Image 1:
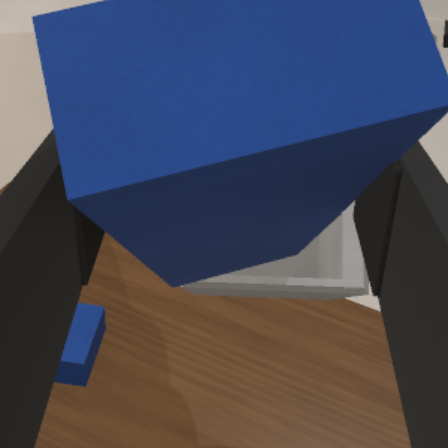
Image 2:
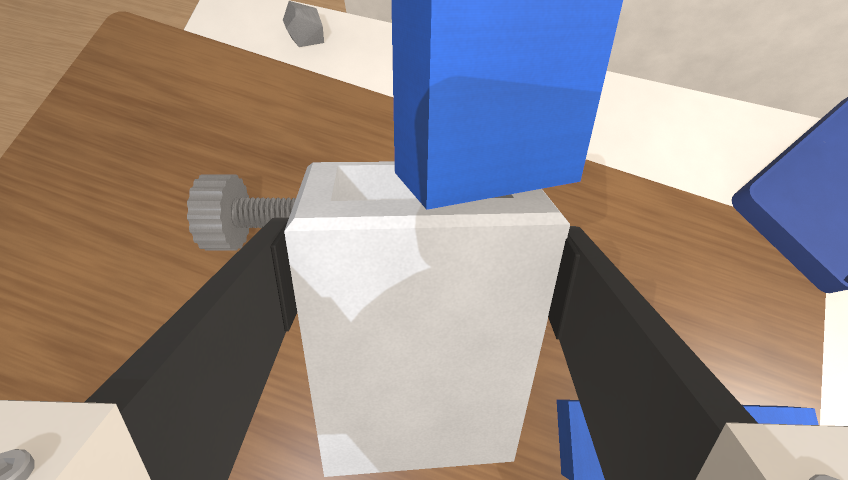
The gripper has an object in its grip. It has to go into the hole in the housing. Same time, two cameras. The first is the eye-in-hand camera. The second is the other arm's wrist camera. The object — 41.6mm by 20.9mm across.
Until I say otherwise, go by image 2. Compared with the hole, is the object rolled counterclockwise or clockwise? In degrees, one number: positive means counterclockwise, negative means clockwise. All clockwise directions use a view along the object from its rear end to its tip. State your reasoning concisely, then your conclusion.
Across its tip, its midline runs from [409, 189] to [554, 166]
Matched to the hole, that would run from [404, 179] to [566, 175]
So it's rolled about 17° counterclockwise
Answer: 17
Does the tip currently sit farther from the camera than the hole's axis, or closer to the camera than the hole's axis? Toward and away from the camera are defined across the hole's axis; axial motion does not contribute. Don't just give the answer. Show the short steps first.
Tip at [486, 177], hole at [420, 180]
Gap along the axis ≈ 0.9 mm
Pushed straight in, it lands at [486, 180]
Its miss has a component of 4.2 px farther from the camera
Scale that way ≈ 1.59 px/mm
Offset = 4.2 / 1.59 = 2.6 mm
Answer: Farther
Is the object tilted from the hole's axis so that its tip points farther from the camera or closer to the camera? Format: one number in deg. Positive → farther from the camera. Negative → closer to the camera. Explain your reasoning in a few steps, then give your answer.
Tip at [486, 177]
30 mm back along its center line: [500, 48]
If it were straight, that would be at [501, 47]
The difference has a component of 0.5 px closer to the camera
At about 0.69 px/mm, that's 0.5 / 0.69 = 0.7 mm
Its rear end leans asin(0.7 / 30) = 1° that way, so its tip points farther from the camera
Answer: 1
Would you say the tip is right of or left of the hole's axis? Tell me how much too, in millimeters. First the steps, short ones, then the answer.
Tip at [486, 177], hole at [420, 180]
Gap along the axis ≈ 0.9 mm
Pushed straight in, it lands at [486, 180]
Its miss has a component of 66.0 px right
Scale that way ≈ 3.99 px/mm
Offset = 66.0 / 3.99 = 16.5 mm
Answer: Right, 16.5 mm
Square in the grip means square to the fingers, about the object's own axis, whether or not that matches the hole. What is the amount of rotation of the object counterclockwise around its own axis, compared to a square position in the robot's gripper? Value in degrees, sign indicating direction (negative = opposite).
17
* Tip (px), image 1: [227, 239]
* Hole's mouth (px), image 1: [278, 243]
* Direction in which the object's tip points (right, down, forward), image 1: [-0.01, 0.28, 0.96]
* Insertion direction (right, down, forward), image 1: [0.00, 0.26, 0.97]
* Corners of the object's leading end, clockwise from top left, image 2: [394, 172], [531, 152], [580, 181], [426, 209]
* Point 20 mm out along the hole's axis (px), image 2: [422, 98]
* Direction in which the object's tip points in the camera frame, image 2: [-0.02, 0.84, 0.54]
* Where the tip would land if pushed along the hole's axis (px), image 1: [227, 240]
